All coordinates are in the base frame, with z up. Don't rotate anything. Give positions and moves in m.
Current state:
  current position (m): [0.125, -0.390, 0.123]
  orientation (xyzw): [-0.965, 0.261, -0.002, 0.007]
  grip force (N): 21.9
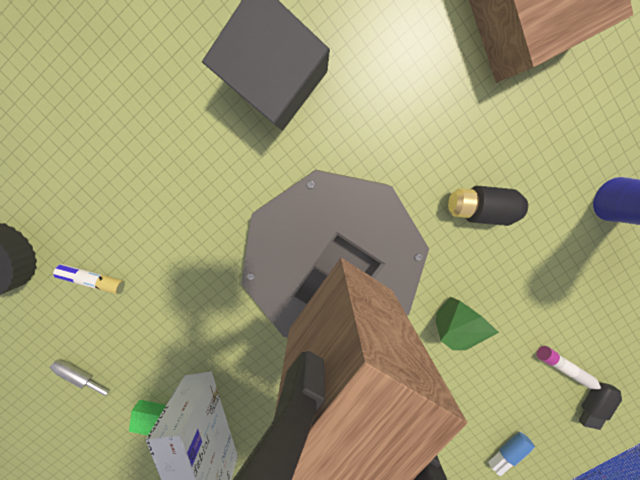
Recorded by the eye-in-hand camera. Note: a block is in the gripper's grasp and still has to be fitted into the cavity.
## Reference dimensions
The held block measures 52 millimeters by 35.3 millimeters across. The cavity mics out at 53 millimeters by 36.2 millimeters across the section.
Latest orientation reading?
[-0.965, 0.261, -0.002, 0.007]
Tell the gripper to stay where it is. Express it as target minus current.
[0.000, 0.000, 0.000]
